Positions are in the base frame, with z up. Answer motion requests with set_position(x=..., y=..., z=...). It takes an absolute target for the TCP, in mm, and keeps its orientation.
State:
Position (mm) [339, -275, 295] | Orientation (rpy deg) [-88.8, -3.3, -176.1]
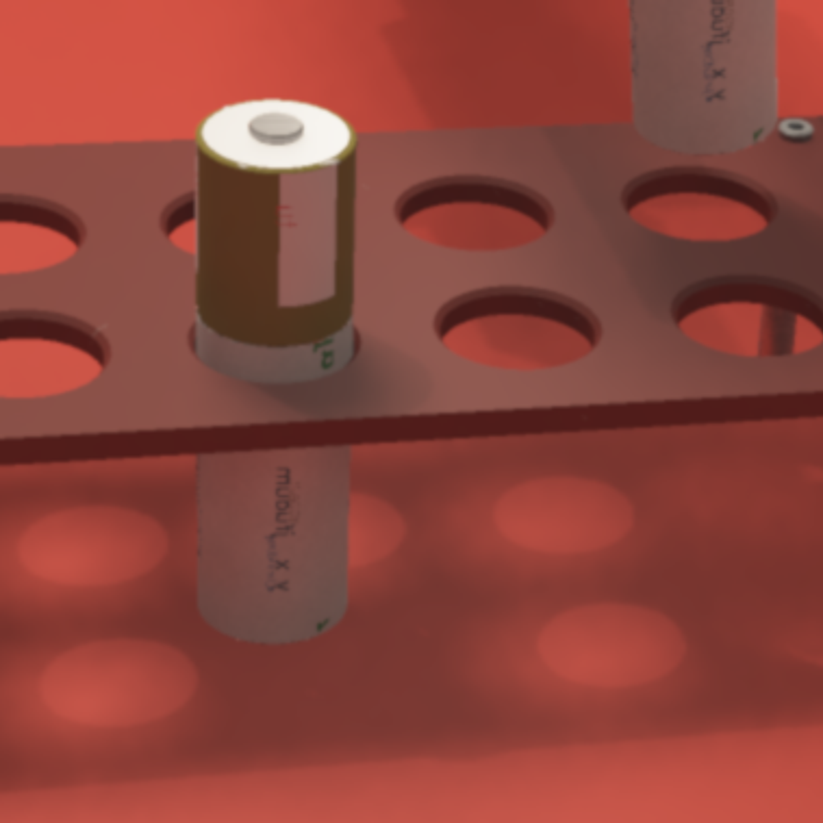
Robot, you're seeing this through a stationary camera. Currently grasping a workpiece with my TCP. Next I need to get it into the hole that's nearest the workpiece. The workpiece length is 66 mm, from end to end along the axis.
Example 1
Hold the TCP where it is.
set_position(x=339, y=-275, z=295)
